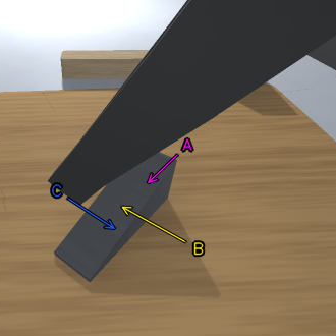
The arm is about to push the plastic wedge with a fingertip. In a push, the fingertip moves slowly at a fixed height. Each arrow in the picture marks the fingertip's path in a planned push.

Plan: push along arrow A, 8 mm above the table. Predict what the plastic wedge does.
It slides along with almost no turn.
